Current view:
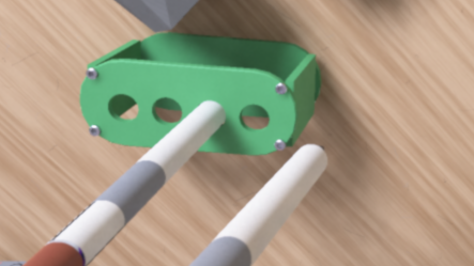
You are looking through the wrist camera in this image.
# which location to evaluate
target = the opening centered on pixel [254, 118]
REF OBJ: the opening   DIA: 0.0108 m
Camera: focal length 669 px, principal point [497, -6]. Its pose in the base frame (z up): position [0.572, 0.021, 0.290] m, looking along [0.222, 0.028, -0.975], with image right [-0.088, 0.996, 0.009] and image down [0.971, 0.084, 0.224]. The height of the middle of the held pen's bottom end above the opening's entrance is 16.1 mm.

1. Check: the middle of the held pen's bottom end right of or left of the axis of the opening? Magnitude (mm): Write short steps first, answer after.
Leading end at [322, 147], opening at [254, 118]
Gap along the axis ≈ 16.1 mm
Pushed straight in, it lands at [333, 127]
Its miss has a component of 78.3 px right
Scale that way ≈ 2.79 px/mm
Offset = 78.3 / 2.79 = 28.1 mm
Answer: right, 28.1 mm
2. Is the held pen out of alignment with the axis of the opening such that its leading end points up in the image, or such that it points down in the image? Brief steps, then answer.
Leading end at [322, 147]
50 mm back along its center line: [272, 206]
If it were straight, that would be at [275, 231]
The difference has a component of 24.2 px up in the image
At about 3.42 px/mm, that's 24.2 / 3.42 = 7.1 mm
Its rear end leans asin(7.1 / 50) = 8° that way, so its leading end points down in the image
Answer: down
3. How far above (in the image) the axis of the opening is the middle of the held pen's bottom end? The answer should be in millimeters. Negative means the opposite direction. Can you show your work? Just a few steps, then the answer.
Leading end at [322, 147], opening at [254, 118]
Gap along the axis ≈ 16.1 mm
Pushed straight in, it lands at [333, 127]
Its miss has a component of 9.5 px down in the image
Scale that way ≈ 2.59 px/mm
Offset = 9.5 / 2.59 = 3.7 mm
Answer: -3.7
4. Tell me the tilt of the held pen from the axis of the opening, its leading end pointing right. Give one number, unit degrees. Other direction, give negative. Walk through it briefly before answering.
Leading end at [322, 147]
50 mm back along its center line: [272, 206]
If it were straight, that would be at [275, 231]
The difference has a component of 2.1 px left
At about 3.81 px/mm, that's 2.1 / 3.81 = 0.6 mm
Its rear end leans asin(0.6 / 50) = 1° that way, so its leading end points right
Answer: 1
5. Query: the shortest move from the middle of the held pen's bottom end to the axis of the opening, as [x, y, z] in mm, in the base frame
[-1.2, -28.3, 0.0]
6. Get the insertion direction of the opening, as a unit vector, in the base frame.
[0.00, 0.00, -1.00]
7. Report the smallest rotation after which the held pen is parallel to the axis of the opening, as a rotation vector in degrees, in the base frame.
[-1, 8, 0]
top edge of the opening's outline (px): [253, 104]
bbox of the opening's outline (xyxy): [239, 104, 269, 132]
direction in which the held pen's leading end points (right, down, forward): [0.00, -0.08, 1.00]
